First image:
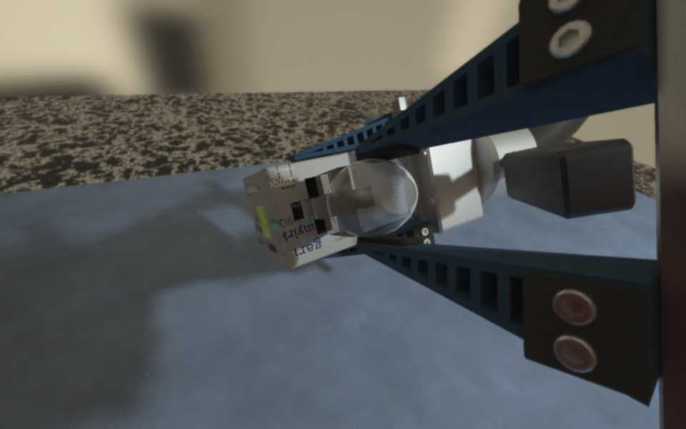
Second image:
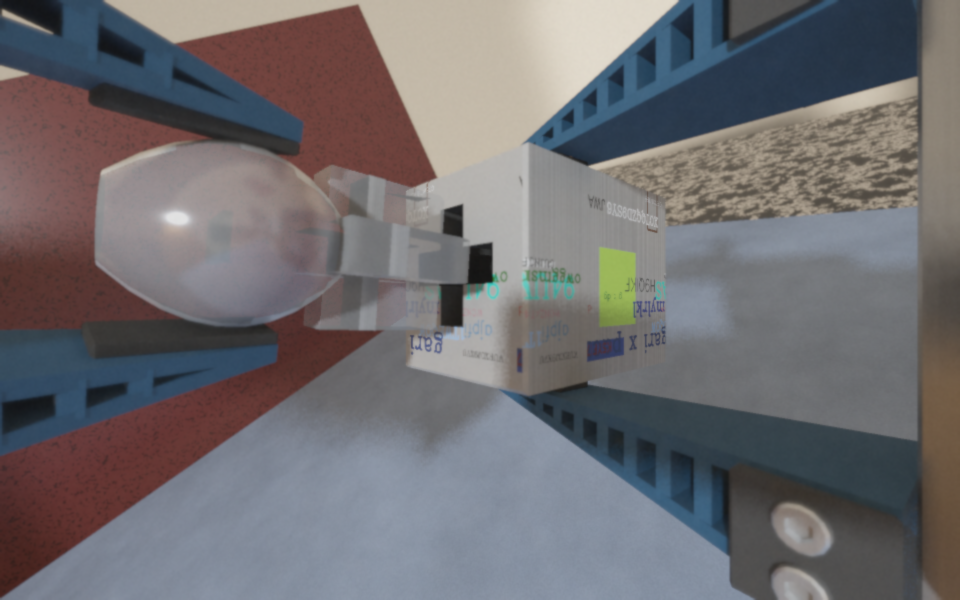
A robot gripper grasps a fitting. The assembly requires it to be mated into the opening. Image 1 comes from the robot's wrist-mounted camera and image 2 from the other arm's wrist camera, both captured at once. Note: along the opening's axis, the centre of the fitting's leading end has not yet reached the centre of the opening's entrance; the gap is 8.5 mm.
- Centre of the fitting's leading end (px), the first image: (328, 203)
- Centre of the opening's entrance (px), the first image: (318, 205)
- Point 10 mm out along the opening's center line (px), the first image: (326, 204)
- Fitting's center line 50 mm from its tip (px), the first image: (385, 196)
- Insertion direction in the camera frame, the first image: [-0.48, -0.03, 0.88]
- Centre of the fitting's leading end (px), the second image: (429, 264)
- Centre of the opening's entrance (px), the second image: (451, 266)
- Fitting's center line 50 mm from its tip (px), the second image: (169, 227)
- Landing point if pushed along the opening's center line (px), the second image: (456, 266)
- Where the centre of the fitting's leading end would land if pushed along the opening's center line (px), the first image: (322, 204)
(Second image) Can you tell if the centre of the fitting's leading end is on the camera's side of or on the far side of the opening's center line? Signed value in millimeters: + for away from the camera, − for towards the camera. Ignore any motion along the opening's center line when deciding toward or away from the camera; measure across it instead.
-2
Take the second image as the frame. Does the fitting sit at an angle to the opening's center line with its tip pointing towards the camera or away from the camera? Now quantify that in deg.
0°
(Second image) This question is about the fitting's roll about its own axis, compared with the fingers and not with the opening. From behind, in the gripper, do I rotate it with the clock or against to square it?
with
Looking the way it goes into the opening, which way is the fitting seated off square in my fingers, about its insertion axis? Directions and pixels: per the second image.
Counterclockwise
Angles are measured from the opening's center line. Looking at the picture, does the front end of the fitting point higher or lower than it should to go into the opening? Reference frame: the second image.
lower
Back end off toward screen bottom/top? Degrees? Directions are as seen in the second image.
Toward screen top, 3°
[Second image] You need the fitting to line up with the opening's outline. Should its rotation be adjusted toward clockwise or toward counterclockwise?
It should be adjusted toward counterclockwise.
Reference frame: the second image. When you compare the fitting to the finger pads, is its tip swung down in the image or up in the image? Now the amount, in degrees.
Down, 1°
